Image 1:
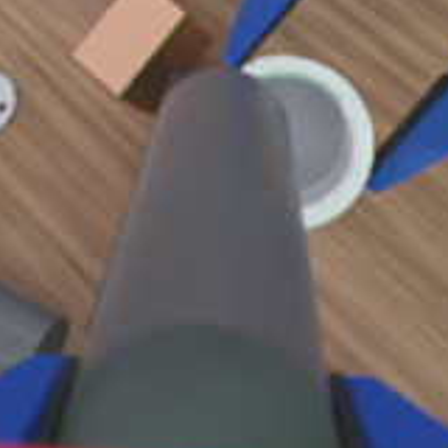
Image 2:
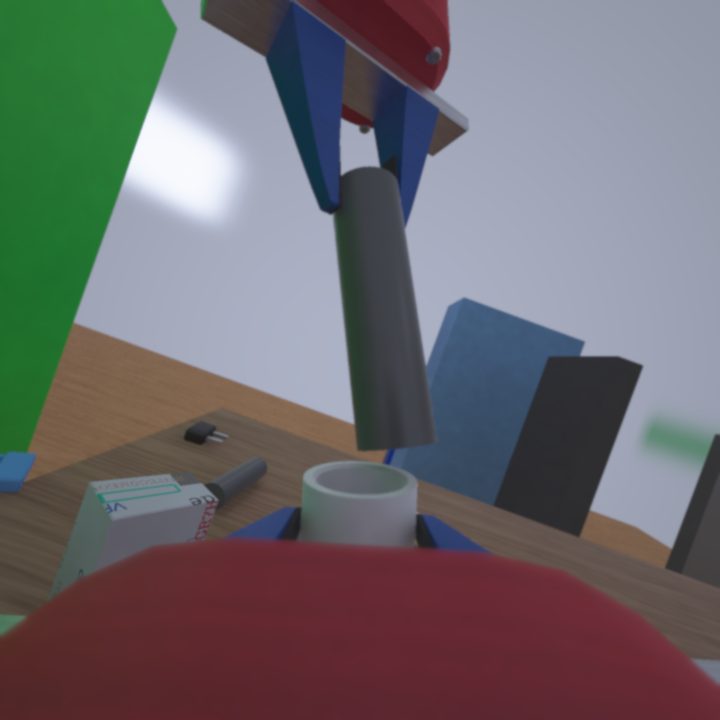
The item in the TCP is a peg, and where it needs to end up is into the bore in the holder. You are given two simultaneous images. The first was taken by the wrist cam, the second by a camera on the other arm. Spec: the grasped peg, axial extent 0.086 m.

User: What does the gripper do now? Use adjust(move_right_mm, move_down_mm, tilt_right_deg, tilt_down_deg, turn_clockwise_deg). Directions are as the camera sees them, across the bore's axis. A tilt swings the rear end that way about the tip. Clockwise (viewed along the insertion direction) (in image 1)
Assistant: adjust(11.6, 2.5, -1, -13, 0)
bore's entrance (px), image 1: (287, 142)
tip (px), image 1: (222, 132)
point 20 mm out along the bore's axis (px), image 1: (290, 155)
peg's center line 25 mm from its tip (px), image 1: (218, 185)
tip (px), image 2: (396, 445)
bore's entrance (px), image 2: (360, 476)
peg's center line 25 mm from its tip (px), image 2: (386, 363)
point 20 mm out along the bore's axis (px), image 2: (363, 404)
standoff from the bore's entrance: 7.8 mm
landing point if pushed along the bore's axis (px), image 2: (395, 472)
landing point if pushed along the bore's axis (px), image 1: (224, 128)
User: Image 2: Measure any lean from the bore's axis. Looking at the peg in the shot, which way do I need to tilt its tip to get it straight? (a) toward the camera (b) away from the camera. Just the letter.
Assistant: b
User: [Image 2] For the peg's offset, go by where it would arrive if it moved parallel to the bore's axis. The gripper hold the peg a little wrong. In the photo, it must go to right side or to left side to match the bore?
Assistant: Left side
